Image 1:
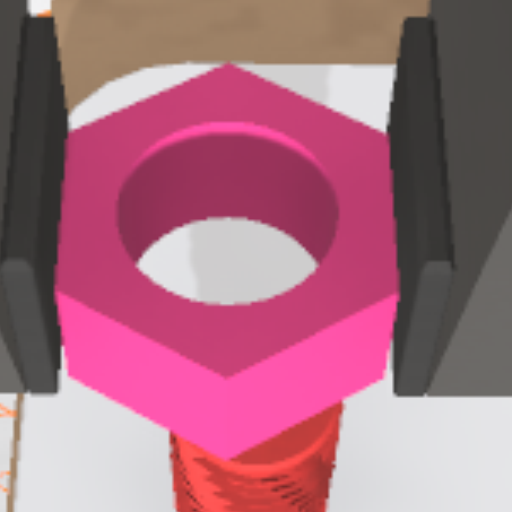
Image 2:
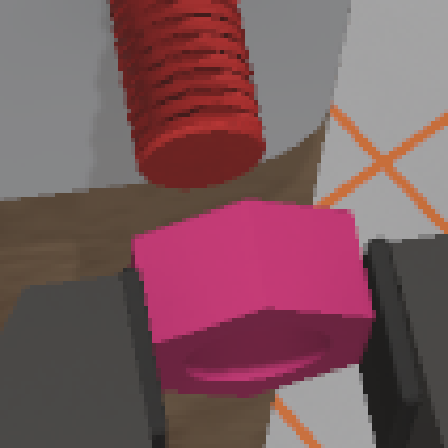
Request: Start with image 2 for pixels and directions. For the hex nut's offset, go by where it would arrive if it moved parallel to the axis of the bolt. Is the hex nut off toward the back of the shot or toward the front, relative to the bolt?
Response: Toward the back
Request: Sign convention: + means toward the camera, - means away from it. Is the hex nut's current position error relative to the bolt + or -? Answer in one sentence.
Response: The error is -.
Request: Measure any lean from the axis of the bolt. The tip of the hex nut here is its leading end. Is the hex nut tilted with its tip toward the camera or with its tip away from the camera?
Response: It's tilted 3° with its tip toward the camera.
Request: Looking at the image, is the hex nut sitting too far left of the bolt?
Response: No
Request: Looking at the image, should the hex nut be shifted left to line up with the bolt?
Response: Yes
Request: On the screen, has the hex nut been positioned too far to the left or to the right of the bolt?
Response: It has been positioned too far to the right.
